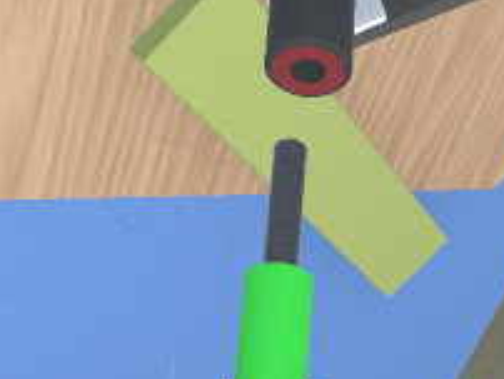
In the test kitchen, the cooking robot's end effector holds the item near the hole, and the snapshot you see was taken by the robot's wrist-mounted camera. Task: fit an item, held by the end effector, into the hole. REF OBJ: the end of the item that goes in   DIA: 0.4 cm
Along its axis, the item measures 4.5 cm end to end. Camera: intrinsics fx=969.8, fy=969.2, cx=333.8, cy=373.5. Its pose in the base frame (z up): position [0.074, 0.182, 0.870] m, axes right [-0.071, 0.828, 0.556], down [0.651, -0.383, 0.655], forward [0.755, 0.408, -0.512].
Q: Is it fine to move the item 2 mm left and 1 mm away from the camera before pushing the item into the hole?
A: Not yet. That move goes the wrong way. Move the item 2 mm right and 1 mm away from the camera. Then push it straight in.
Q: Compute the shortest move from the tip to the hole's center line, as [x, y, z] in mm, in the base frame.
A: [0.7, 1.4, 0.7]
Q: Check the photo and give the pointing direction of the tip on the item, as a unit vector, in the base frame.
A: [-0.33, 0.55, -0.77]
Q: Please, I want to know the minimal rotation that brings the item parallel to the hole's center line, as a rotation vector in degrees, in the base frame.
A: [-1, 0, 0]
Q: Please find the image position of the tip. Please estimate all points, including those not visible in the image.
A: [290, 144]
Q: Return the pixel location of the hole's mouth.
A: [308, 71]
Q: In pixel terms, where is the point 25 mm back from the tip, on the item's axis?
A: [274, 335]
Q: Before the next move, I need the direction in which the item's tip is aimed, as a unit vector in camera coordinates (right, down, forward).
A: [0.06, -0.93, 0.37]
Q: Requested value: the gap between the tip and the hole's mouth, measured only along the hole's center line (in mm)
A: 12 mm
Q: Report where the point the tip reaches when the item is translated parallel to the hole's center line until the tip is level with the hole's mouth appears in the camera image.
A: [296, 66]
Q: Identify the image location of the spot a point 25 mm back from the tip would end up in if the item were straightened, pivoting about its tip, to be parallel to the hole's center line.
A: [278, 335]
